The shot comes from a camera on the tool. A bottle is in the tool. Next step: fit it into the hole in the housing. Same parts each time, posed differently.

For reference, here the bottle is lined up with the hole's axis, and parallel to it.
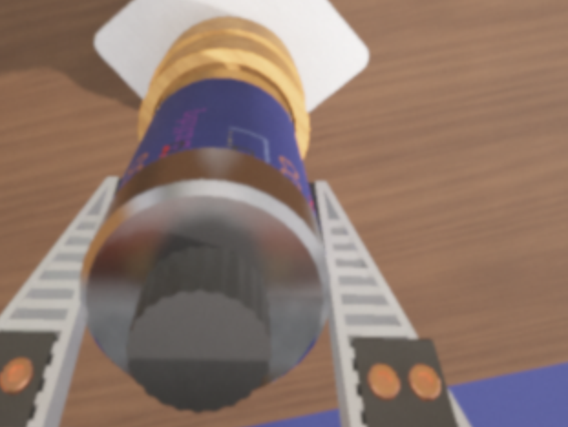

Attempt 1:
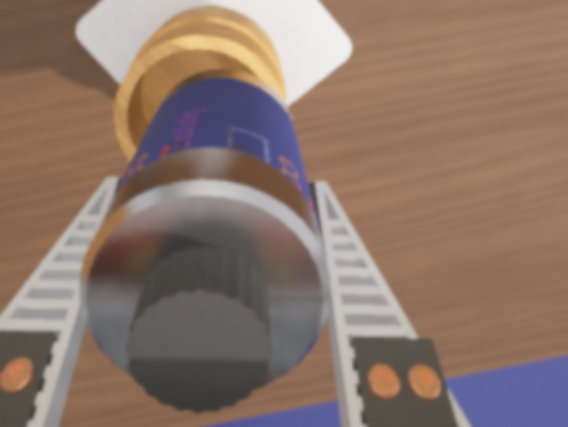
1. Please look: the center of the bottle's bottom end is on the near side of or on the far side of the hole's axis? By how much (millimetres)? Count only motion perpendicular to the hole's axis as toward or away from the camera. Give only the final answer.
far side, 3.4 mm
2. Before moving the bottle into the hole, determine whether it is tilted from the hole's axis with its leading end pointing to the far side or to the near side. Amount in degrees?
0°
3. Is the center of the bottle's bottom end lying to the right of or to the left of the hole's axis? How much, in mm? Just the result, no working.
right, 9.3 mm

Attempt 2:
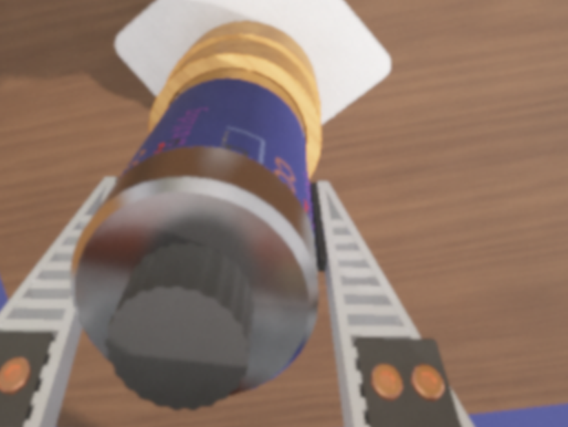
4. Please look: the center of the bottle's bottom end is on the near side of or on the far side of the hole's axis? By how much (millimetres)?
near side, 0.9 mm
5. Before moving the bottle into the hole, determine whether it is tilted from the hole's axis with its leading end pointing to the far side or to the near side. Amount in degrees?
0°

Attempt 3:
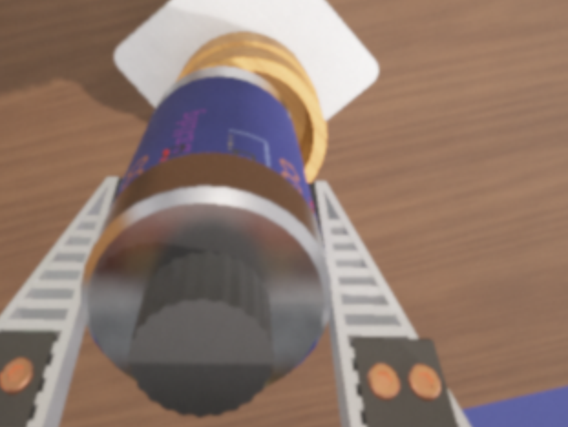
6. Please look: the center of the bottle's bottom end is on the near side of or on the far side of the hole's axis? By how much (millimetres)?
near side, 5.2 mm
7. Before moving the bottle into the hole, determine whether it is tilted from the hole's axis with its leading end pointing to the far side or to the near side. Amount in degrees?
near side, 5°
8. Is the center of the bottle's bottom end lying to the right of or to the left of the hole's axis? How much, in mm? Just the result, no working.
left, 8.5 mm
